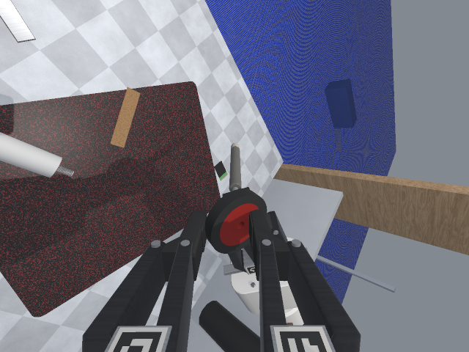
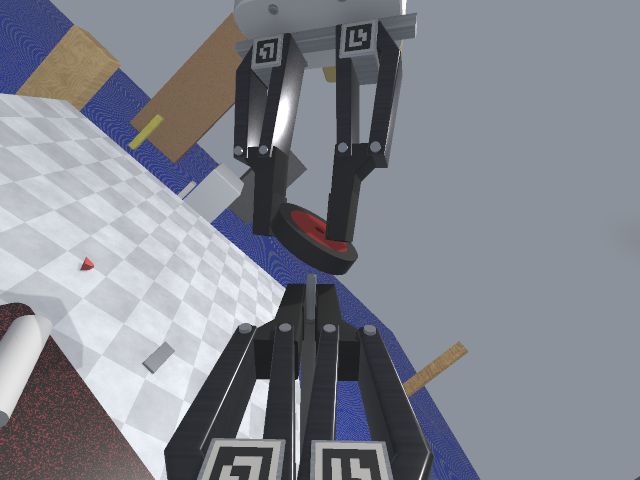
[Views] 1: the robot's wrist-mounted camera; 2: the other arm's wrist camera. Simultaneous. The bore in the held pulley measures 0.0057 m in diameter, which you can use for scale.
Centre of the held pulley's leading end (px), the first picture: [233, 217]
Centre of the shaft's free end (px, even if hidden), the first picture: [235, 205]
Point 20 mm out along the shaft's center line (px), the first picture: [235, 222]
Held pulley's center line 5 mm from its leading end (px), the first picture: [237, 221]
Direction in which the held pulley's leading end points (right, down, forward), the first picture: [-0.56, -0.39, 0.73]
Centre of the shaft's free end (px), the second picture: [311, 274]
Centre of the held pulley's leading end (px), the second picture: [309, 245]
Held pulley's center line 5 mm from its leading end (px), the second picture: [314, 237]
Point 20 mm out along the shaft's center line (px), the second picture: [312, 236]
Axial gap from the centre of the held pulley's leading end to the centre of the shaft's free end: 15.3 mm
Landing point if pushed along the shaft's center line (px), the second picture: [309, 273]
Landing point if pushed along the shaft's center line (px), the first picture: [233, 204]

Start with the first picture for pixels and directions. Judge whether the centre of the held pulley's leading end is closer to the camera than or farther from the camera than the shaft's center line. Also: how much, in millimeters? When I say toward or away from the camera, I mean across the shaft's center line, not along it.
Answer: Closer, 0.7 mm

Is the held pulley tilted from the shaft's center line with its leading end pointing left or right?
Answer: Left

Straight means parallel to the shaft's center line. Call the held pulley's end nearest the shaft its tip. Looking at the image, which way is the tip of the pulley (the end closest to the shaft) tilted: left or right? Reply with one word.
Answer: left

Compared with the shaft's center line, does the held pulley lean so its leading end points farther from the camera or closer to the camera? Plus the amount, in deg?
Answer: 0 degrees

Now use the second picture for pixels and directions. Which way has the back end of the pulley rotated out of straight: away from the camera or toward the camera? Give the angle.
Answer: Toward the camera, 13°

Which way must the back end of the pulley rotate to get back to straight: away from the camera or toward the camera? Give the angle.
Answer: Away from the camera, 13°

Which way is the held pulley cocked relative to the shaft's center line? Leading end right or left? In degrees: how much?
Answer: Left, 32 degrees

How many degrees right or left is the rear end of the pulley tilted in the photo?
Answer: 32° right.
